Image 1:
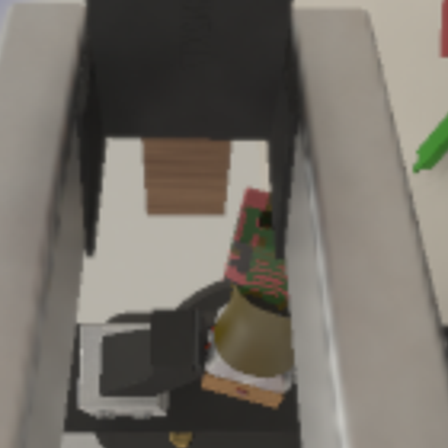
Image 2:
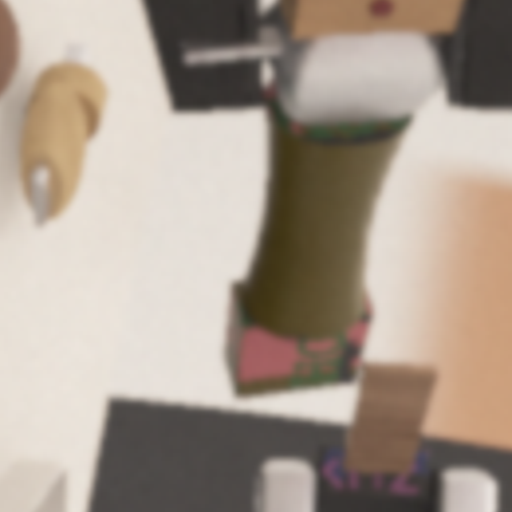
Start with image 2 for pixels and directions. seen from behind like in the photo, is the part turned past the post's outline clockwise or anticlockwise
anticlockwise
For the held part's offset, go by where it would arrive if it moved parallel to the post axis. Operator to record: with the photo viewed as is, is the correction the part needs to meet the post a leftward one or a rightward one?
Rightward
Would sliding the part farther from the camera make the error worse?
No
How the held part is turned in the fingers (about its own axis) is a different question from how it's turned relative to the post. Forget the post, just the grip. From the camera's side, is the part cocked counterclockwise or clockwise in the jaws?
counterclockwise
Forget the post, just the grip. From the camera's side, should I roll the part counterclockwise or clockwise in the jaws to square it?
clockwise
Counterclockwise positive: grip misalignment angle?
+13°
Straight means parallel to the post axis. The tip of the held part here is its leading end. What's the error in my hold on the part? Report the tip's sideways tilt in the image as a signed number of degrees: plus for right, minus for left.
-2°
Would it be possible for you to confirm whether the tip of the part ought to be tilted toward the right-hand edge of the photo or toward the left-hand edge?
It ought to be tilted toward the right-hand edge.
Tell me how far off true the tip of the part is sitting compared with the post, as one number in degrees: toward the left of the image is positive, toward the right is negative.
2°
